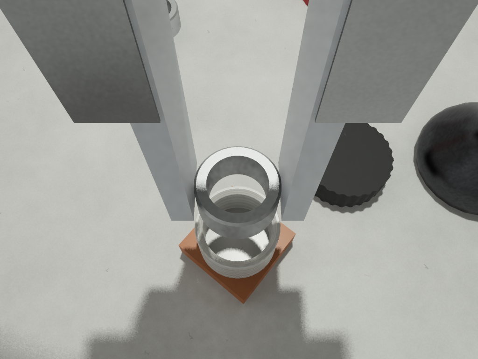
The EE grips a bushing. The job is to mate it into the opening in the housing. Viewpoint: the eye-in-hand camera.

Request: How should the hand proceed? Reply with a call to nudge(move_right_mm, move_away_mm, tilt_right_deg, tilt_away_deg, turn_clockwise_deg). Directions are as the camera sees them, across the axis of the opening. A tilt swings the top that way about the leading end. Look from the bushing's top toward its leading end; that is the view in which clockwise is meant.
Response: nudge(0.0, 0.2, 0, 0, 0)
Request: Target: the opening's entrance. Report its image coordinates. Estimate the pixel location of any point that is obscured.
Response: [237, 225]
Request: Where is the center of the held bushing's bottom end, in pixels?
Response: [237, 200]
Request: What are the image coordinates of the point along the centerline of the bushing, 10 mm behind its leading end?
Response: [237, 189]
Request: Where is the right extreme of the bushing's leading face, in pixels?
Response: [277, 200]
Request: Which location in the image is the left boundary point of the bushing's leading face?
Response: [197, 200]
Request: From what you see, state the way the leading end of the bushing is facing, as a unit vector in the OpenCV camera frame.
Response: [0.00, 0.42, 0.91]
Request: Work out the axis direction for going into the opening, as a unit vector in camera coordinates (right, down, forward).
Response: [0.00, 0.42, 0.91]
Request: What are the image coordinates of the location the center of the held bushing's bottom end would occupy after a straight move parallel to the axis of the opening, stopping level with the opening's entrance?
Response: [237, 225]
